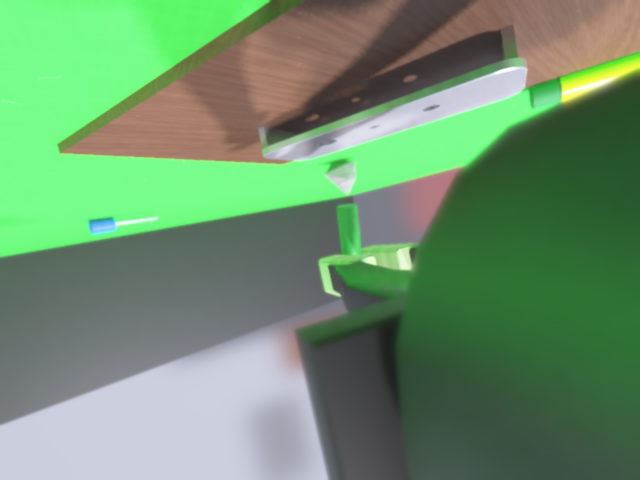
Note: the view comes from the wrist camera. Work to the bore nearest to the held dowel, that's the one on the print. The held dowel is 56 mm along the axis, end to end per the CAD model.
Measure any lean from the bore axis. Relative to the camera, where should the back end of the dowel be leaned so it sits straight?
Toward the camera

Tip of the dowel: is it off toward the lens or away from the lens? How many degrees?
Toward the lens, 9°

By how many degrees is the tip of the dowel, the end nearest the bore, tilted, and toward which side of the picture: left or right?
4° to the right

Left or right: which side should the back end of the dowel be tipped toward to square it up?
Right

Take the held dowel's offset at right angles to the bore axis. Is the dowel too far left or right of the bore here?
right

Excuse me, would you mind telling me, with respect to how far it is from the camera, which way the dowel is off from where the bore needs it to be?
Too near the camera

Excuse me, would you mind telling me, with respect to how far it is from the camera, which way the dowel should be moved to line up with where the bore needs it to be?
Farther from the camera

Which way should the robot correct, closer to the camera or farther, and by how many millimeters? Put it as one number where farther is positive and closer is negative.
+3.6 mm
